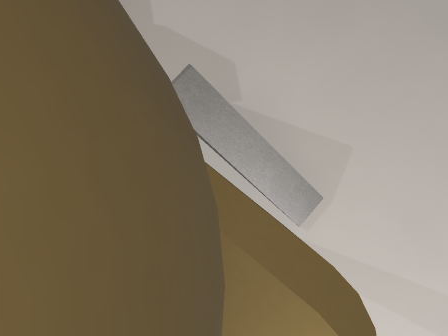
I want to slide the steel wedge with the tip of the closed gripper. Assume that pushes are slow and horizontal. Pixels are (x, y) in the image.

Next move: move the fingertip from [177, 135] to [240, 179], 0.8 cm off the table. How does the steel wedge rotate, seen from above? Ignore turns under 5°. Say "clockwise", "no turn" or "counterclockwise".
no turn
